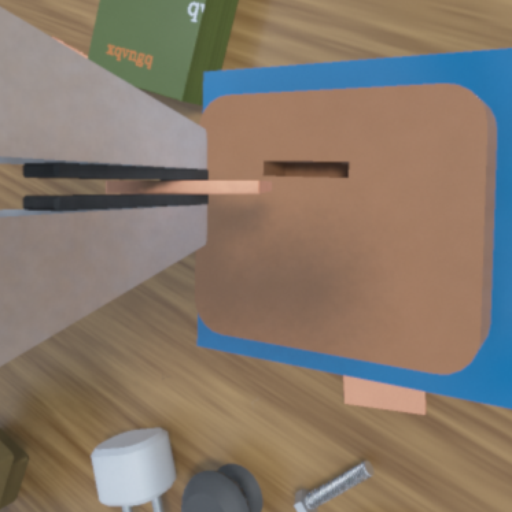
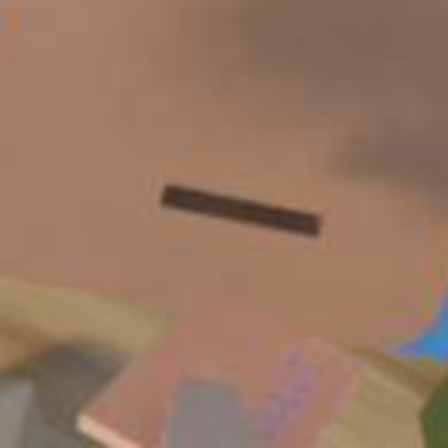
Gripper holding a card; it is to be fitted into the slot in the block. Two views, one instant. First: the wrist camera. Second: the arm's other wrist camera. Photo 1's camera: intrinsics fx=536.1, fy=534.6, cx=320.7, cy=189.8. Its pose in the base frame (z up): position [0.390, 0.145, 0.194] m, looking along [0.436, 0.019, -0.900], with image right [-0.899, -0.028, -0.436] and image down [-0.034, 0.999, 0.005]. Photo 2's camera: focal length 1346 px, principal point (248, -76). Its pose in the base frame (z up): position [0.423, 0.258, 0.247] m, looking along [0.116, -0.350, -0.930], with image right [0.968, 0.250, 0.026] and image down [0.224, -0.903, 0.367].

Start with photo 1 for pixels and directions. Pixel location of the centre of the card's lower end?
(215, 186)

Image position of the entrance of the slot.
(304, 169)

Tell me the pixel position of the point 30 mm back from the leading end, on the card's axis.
(185, 187)

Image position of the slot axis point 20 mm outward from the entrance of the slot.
(265, 166)

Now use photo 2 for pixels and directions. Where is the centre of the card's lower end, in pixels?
(280, 332)

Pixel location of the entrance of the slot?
(242, 211)

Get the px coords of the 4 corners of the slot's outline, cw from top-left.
(165, 183), (325, 216), (318, 238), (159, 206)

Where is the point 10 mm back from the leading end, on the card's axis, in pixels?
(249, 370)

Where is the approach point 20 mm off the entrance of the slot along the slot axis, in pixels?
(245, 289)

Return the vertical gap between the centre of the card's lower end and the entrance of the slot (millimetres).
34.7 mm

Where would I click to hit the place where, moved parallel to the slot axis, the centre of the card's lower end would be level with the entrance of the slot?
(270, 190)

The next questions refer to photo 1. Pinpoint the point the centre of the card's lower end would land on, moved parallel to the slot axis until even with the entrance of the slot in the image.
(293, 186)

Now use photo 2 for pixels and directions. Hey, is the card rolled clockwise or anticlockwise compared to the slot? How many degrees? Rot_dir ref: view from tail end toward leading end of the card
Anticlockwise, 2°

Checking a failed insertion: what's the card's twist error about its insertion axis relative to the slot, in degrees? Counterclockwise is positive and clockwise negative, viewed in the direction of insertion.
2°

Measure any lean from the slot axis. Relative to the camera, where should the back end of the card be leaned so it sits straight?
Away from the camera

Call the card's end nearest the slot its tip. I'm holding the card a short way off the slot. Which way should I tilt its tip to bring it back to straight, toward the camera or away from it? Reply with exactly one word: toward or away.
toward

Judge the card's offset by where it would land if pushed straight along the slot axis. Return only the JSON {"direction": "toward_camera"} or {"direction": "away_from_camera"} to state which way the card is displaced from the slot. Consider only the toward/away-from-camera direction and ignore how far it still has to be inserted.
{"direction": "toward_camera"}

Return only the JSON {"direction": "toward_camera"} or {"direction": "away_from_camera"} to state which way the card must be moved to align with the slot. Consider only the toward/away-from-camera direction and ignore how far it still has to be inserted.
{"direction": "away_from_camera"}

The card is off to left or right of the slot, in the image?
Right

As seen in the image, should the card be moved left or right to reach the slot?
Left

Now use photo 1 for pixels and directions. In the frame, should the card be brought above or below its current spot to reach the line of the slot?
Above

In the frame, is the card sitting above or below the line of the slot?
Below

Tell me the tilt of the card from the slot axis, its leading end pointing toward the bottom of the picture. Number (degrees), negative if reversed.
+1

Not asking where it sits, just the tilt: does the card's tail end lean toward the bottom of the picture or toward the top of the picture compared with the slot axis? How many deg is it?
Up, 1°
